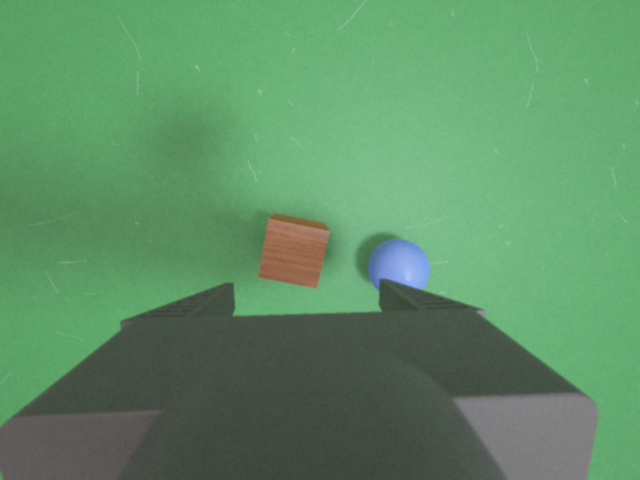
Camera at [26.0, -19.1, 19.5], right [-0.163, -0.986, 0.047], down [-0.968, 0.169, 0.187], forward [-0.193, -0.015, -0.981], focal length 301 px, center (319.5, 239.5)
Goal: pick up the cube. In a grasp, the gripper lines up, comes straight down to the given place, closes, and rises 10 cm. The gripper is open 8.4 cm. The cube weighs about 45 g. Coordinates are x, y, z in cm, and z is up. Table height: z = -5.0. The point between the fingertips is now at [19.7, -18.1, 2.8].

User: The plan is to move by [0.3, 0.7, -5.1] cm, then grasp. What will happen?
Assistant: It's held firmly, and lifts cleanly.
